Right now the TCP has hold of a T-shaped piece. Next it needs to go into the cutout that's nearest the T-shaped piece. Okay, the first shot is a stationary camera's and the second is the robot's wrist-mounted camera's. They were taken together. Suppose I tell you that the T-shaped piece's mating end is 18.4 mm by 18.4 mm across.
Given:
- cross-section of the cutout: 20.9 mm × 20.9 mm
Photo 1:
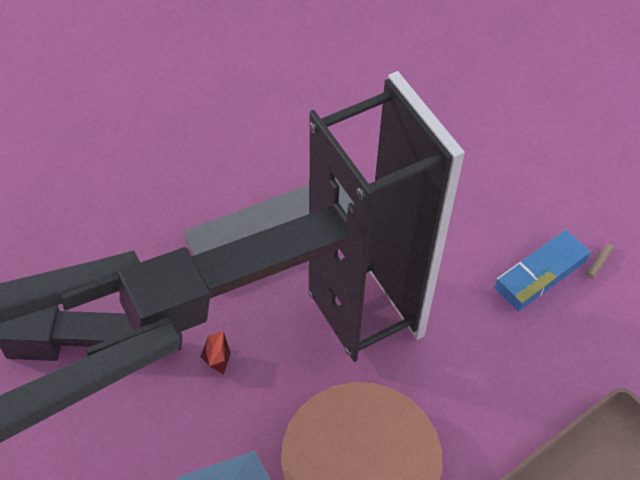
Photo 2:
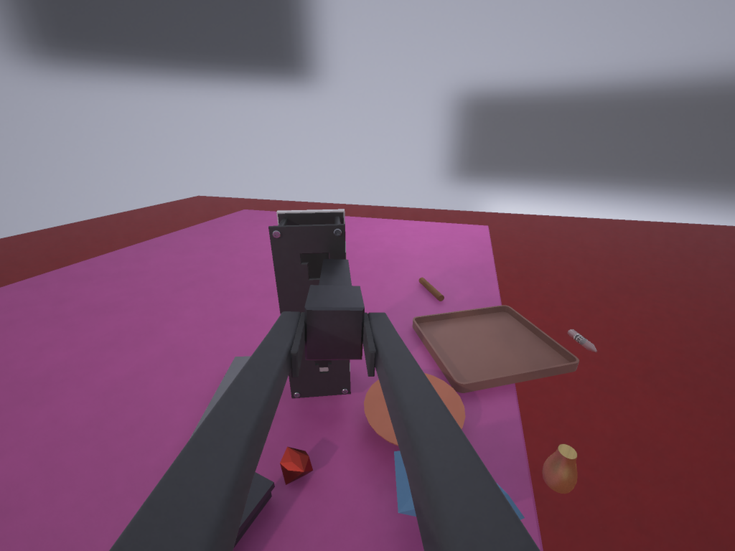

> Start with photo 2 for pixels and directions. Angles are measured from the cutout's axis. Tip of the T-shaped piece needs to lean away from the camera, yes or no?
No

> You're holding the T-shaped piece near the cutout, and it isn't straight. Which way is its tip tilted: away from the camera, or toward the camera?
away

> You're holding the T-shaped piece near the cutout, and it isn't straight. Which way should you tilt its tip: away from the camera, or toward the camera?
toward

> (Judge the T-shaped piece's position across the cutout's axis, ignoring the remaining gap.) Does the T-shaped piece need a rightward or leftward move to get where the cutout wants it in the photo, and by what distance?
Leftward, 15.3 mm

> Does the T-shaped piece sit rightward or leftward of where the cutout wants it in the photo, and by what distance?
Rightward, 15.3 mm

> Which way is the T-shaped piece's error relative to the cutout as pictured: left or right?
Right
